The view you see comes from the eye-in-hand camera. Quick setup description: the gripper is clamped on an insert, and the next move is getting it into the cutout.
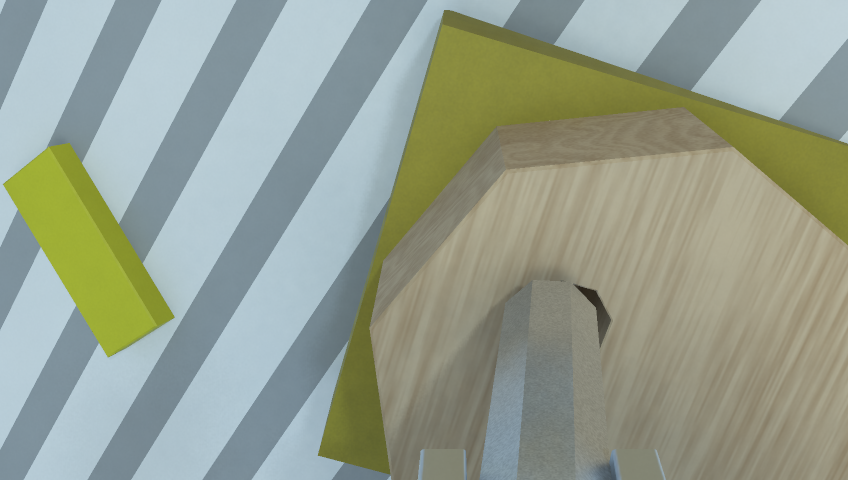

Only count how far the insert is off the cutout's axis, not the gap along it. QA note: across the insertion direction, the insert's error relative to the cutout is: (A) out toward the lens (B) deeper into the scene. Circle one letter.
A
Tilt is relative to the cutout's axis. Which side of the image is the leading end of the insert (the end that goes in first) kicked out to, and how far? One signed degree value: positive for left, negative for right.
-6°
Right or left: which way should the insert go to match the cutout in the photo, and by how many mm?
Right, 2.9 mm
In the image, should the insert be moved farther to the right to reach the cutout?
Yes
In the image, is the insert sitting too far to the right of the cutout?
No
